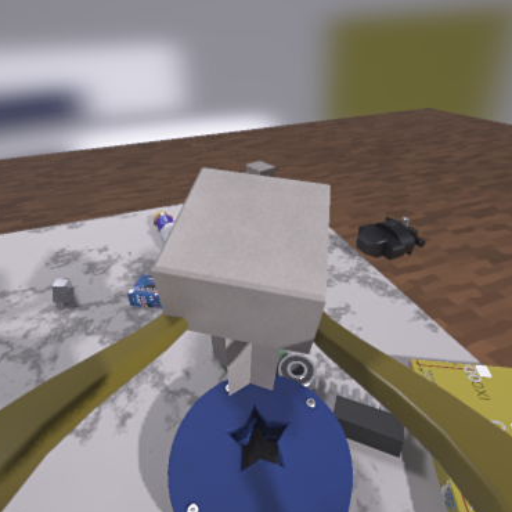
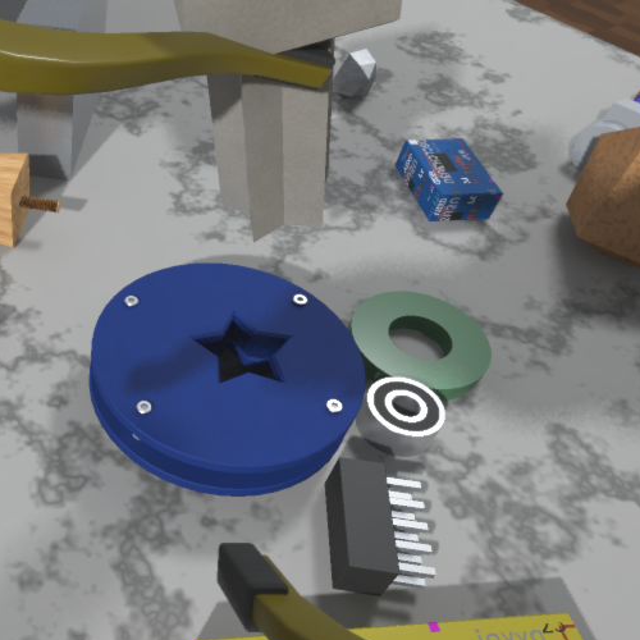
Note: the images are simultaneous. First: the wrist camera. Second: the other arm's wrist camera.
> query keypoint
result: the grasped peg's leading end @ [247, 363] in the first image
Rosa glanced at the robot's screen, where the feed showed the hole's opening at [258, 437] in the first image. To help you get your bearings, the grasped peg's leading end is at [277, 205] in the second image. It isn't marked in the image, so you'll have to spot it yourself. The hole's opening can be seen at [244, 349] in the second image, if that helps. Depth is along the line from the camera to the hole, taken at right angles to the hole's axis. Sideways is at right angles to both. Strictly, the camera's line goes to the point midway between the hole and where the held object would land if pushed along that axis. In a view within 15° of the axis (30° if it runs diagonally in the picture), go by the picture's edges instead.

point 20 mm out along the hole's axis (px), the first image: [257, 415]
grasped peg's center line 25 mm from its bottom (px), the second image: [276, 142]
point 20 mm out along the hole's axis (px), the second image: [256, 310]
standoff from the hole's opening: 62.9 mm
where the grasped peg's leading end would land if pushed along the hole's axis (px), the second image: [236, 343]
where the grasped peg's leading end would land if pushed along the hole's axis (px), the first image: [252, 441]
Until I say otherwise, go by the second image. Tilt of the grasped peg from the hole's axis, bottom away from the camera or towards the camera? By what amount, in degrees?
13 degrees away
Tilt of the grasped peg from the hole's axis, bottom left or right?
right
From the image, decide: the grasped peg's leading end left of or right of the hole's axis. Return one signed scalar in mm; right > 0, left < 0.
-3.3
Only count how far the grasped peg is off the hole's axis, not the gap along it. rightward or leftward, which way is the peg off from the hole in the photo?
leftward
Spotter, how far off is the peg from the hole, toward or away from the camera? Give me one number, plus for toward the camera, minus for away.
-1.8 mm
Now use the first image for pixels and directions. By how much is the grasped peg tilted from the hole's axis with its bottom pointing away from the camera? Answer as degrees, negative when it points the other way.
18
